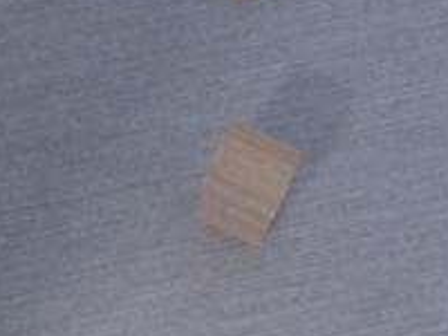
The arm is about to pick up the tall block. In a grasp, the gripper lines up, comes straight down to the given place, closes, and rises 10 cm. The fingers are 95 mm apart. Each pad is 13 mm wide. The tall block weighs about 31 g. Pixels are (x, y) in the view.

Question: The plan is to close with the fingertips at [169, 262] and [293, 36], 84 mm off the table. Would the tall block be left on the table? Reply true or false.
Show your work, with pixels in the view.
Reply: Way in: clear.
Between the pads: nothing. They close 3 mm short of it.
Answer: true
